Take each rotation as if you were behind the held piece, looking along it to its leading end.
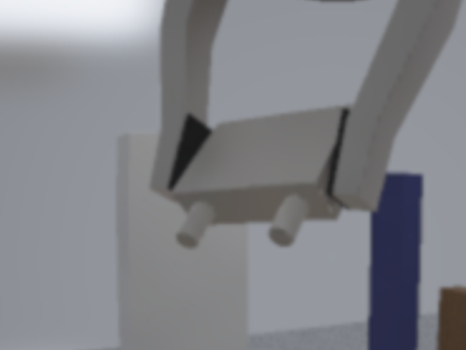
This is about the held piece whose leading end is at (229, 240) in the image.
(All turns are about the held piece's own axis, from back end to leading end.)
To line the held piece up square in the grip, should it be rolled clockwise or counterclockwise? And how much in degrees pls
Counterclockwise, 6 deg
